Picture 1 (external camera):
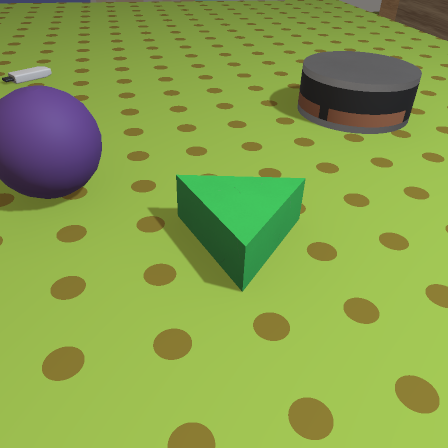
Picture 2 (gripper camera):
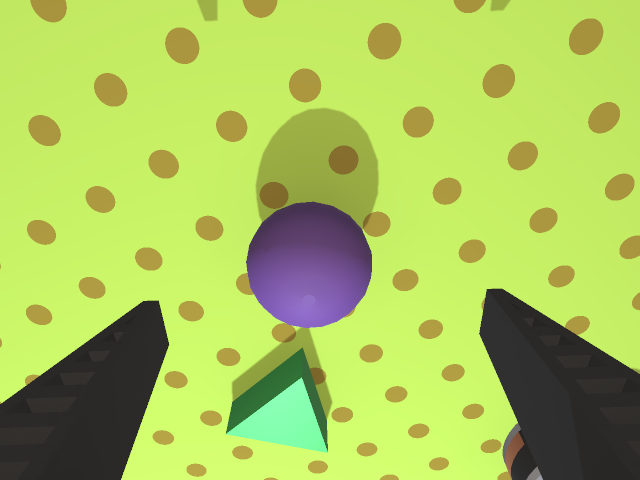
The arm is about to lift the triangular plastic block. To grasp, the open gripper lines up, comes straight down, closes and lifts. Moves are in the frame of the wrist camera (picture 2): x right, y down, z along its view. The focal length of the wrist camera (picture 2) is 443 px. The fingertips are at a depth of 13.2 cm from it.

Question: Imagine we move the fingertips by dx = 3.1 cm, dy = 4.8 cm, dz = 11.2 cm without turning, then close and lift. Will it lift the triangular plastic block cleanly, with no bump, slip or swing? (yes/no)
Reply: no
